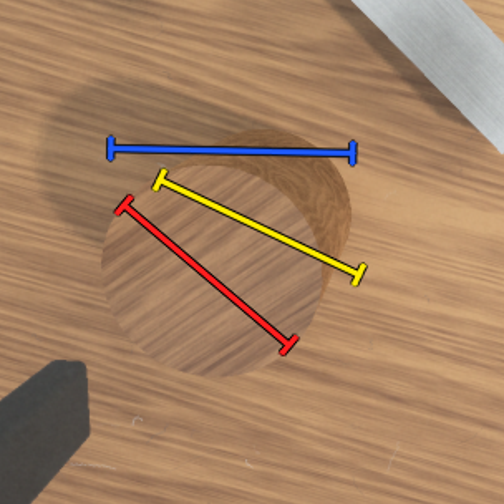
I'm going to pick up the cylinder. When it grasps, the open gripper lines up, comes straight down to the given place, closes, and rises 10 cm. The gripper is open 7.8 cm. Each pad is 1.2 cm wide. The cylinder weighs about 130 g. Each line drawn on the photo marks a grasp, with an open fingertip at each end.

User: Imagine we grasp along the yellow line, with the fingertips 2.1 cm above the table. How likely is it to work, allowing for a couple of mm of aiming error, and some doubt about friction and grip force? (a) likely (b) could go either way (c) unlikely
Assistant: a
